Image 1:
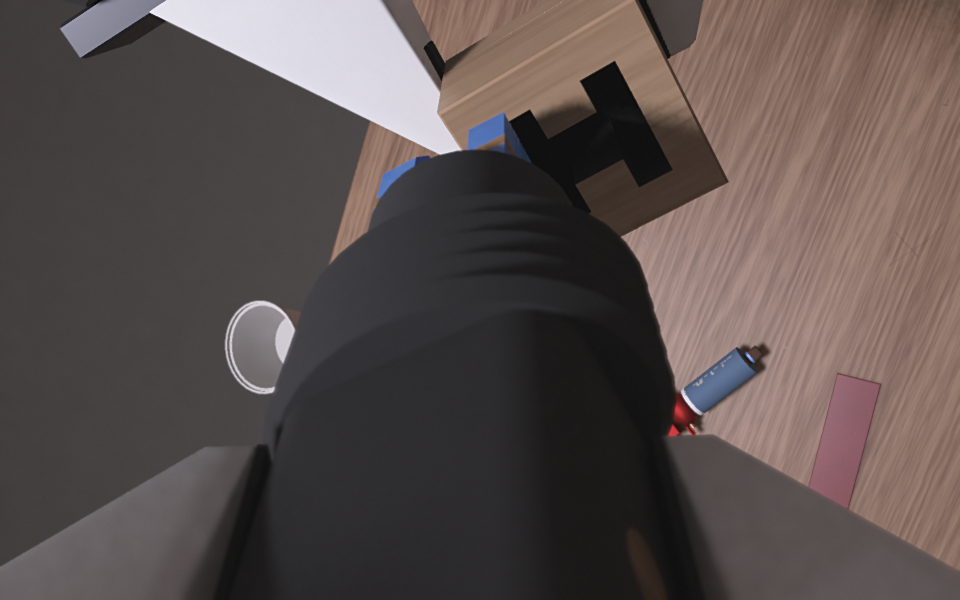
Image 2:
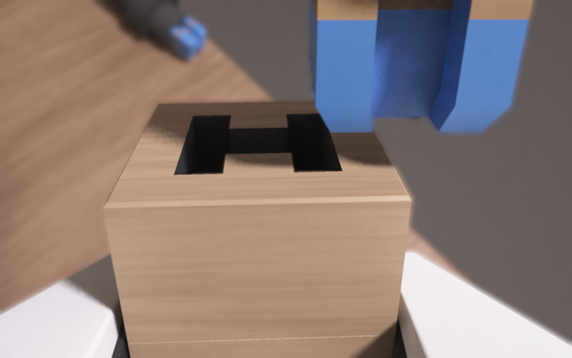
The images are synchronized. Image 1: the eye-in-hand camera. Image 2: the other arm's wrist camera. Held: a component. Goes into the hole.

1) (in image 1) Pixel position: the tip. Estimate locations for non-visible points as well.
(476, 189)
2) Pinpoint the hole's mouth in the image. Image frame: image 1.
(585, 149)
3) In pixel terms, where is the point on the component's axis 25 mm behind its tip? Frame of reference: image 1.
(471, 279)
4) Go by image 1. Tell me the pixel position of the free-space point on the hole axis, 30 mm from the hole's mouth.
(608, 249)
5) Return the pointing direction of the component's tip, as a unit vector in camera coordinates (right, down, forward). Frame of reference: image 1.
[0.02, -0.53, 0.85]
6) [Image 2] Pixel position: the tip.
(392, 107)
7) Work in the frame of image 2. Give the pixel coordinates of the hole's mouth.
(258, 140)
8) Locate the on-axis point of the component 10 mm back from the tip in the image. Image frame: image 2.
(400, 15)
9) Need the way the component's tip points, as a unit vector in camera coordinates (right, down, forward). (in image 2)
[0.01, 0.89, 0.46]
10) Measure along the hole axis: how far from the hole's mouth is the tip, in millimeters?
5.8 mm
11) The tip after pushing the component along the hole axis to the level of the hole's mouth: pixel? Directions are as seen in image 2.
(387, 153)
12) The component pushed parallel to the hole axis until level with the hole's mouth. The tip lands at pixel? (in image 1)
(476, 172)
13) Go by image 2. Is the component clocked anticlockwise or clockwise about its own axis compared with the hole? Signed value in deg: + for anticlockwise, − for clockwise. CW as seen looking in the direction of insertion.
-3
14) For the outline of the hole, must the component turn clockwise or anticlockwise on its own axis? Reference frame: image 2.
anticlockwise
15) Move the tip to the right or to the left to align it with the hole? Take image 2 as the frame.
left
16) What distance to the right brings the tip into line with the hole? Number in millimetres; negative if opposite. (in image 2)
-15.7
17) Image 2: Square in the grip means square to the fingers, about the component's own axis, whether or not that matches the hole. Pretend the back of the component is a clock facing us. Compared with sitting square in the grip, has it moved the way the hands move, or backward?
It has moved backward, 27°.
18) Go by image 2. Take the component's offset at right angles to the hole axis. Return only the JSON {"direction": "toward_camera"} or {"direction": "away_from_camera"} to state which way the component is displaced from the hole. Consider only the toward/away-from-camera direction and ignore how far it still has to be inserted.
{"direction": "toward_camera"}
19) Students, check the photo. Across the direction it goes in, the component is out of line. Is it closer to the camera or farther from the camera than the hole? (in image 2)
Closer
